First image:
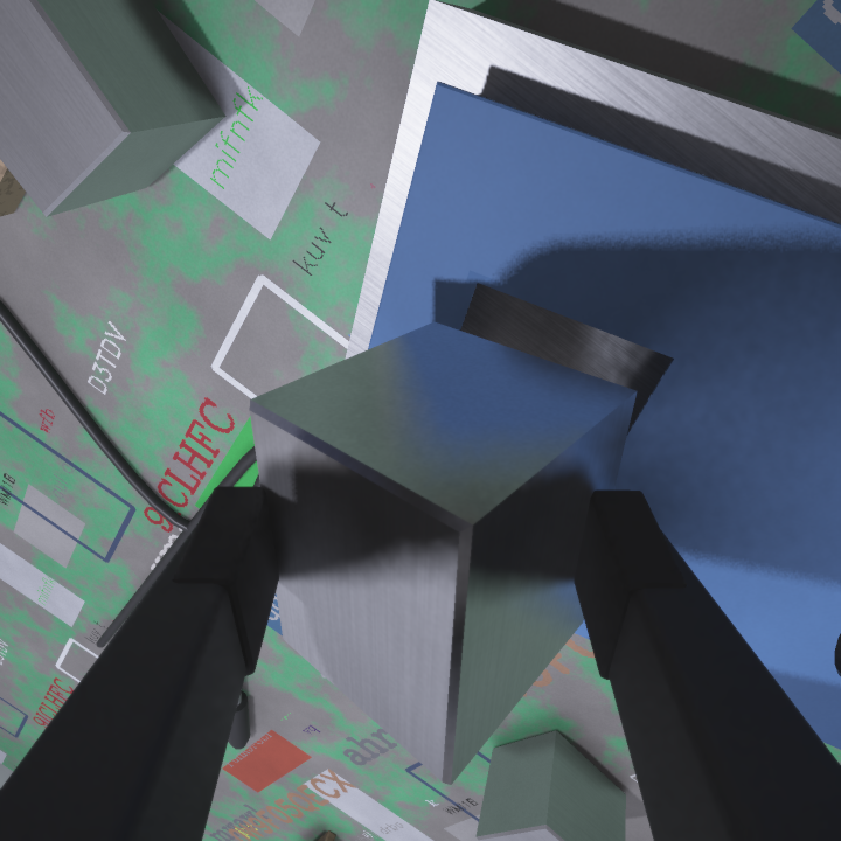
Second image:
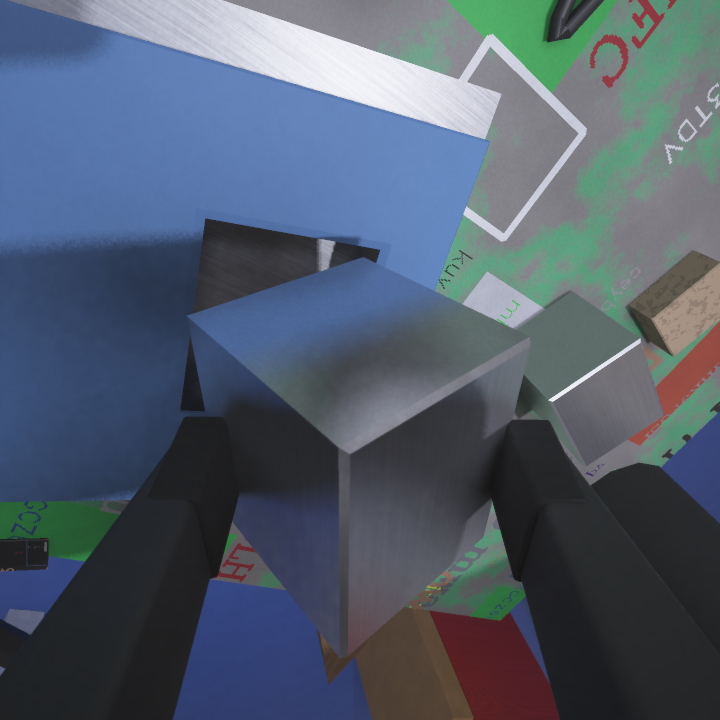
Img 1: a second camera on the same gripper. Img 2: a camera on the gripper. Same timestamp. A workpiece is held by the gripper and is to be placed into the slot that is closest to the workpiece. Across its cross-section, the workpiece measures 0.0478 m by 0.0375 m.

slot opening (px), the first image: [525, 423]
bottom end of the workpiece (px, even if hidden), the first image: [512, 472]
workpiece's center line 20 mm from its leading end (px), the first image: [442, 526]
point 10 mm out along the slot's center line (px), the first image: [517, 450]
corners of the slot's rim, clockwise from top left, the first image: [476, 283], [674, 360], [564, 538], [409, 473]
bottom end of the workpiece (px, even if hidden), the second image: [289, 386]
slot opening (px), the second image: [277, 335]
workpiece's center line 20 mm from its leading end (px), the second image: [351, 438]
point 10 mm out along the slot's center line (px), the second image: [283, 358]
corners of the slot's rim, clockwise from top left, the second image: [205, 219], [381, 251], [329, 420], [179, 414]
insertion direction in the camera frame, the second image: [-0.27, -0.53, 0.80]
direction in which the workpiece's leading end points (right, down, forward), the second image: [-0.65, -0.44, 0.62]
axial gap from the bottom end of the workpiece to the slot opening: 1.90 cm
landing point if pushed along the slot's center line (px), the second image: [276, 340]
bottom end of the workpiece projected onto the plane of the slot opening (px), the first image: [527, 418]
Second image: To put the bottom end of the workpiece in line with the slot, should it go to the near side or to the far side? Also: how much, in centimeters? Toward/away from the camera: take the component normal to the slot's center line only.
0.12 cm to the near side
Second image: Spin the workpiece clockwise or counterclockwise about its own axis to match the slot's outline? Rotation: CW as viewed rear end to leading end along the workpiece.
clockwise
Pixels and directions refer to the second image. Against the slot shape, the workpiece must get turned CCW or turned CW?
CW
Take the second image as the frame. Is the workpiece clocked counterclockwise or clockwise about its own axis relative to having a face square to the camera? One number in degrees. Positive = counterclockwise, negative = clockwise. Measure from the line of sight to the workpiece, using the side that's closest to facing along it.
-34.8
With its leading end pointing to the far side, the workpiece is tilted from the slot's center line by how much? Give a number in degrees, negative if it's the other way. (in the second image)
-5.5
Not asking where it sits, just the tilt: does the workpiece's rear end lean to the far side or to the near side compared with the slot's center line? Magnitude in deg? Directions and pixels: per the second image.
5.5° to the far side
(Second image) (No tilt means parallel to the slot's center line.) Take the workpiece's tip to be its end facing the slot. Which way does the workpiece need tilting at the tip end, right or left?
Right
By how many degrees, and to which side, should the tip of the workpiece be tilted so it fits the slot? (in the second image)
24.2° to the right
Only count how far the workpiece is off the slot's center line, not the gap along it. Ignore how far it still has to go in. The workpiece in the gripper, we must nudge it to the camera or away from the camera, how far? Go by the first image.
Away from the camera, 1.3 mm.
